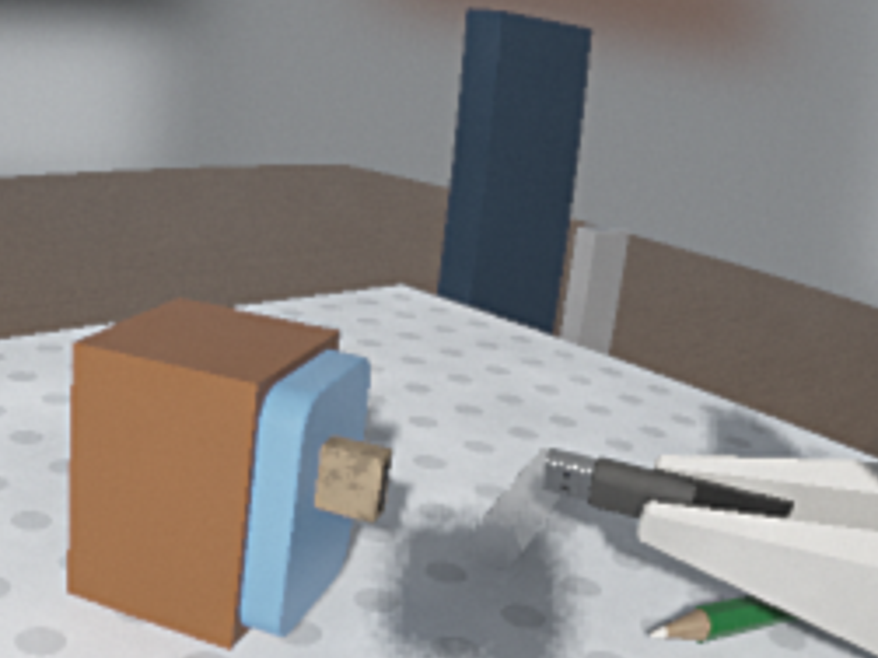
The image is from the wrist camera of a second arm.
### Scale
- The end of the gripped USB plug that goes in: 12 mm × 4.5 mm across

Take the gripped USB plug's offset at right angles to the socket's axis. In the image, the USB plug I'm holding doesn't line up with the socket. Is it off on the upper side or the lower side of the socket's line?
upper

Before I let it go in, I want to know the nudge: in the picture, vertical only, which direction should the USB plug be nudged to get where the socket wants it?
Down

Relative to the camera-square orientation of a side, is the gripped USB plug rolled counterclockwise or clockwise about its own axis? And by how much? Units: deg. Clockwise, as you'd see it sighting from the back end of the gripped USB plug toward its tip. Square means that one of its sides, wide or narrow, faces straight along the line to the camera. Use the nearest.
Unclear from this view: somewhere between 64.0 degrees clockwise and 31.0 degrees clockwise. I'd look again from closer, or from another side.

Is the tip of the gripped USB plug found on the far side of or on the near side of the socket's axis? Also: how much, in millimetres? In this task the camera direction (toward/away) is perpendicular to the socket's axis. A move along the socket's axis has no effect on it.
Unclear from this view: probably between 26.0 mm to the far side and 40.0 mm to the far side. A closer look or another angle would help.

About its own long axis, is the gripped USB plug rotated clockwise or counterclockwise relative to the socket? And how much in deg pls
Unclear from this view: probably between 7.0 degrees counterclockwise and 39.0 degrees counterclockwise. I'd look again from closer, or from another side.

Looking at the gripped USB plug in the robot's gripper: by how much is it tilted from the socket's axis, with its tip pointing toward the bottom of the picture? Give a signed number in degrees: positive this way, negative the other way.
-0.8

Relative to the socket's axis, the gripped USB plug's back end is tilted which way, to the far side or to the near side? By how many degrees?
2.2 degrees to the near side

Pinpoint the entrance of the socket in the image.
[383, 486]

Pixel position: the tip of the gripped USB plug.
[546, 468]

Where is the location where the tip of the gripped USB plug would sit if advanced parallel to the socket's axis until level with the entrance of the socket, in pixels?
[422, 438]

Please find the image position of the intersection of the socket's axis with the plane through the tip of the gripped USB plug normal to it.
[521, 521]

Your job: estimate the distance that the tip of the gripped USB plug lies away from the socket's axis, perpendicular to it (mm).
31.2
